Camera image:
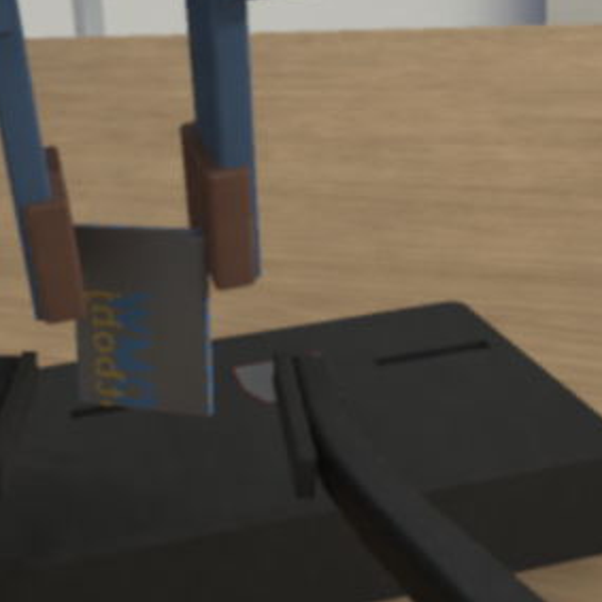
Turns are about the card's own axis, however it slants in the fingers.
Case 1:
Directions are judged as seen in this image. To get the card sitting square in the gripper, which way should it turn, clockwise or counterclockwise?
counterclockwise
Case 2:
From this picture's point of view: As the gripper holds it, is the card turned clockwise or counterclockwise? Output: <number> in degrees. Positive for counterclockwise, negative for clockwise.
-29
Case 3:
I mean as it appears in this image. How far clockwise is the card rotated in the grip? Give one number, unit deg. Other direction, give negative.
29
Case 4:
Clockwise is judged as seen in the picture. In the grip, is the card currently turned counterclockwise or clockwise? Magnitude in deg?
29° clockwise
